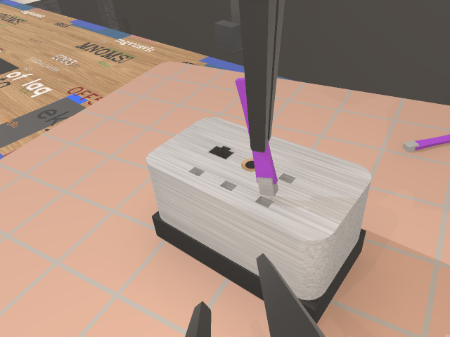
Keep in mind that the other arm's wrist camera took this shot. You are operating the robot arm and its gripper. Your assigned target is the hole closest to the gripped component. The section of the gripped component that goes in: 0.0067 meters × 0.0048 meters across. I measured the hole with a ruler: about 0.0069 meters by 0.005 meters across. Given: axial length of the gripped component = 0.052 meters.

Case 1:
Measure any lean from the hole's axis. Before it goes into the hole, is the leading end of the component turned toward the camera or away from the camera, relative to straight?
toward

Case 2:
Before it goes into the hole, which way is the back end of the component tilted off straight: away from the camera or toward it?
The back end is tilted 6° away from the camera.

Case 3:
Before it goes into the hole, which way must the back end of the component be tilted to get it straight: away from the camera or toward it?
The back end must be tilted 6° toward the camera.

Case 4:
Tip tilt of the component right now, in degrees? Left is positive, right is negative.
-9°

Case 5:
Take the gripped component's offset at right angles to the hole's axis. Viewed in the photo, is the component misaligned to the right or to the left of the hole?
Right

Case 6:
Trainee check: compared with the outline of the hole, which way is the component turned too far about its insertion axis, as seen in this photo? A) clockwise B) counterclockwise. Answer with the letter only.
B

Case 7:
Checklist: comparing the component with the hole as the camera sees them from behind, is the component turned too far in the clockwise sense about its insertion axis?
No

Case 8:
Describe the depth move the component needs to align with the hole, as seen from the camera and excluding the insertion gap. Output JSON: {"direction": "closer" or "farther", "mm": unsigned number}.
{"direction": "closer", "mm": 1.5}

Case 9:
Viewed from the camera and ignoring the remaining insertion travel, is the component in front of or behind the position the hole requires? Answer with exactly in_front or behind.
behind
